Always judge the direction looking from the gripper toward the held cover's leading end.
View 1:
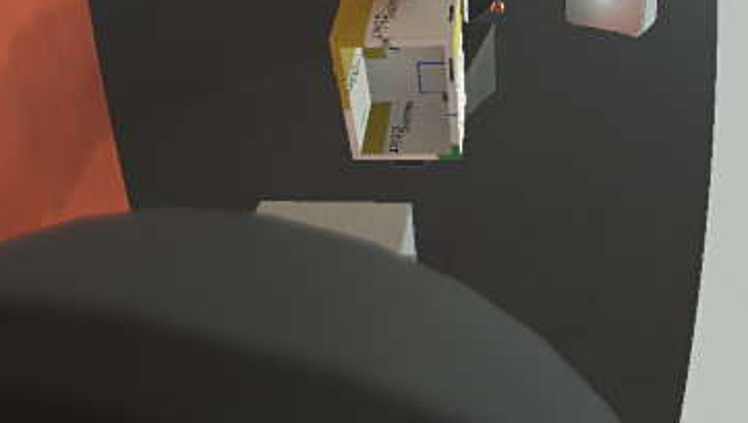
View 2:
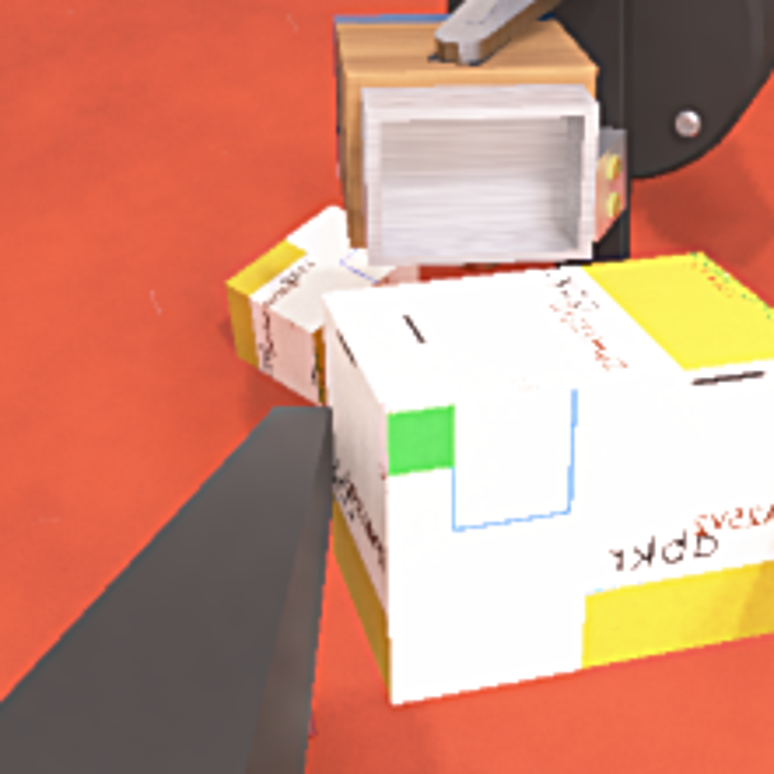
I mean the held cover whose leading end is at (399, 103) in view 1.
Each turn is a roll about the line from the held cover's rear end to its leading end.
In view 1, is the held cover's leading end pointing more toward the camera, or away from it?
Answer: toward
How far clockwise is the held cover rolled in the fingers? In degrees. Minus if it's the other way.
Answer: 0
